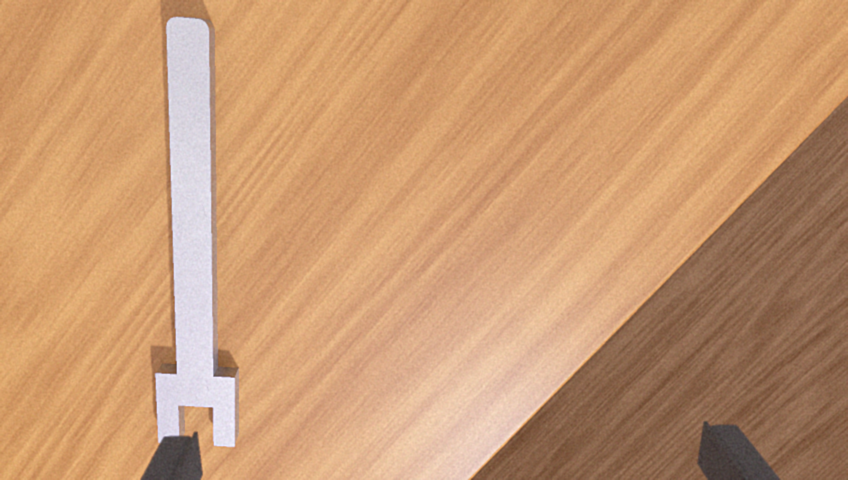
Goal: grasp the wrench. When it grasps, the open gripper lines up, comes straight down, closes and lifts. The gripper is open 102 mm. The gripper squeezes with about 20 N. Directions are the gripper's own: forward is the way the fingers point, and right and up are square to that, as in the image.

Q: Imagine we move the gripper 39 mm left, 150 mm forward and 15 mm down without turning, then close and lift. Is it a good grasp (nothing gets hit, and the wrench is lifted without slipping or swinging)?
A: No.

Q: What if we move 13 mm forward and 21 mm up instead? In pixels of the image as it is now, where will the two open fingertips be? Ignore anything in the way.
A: (206, 331) and (687, 324)
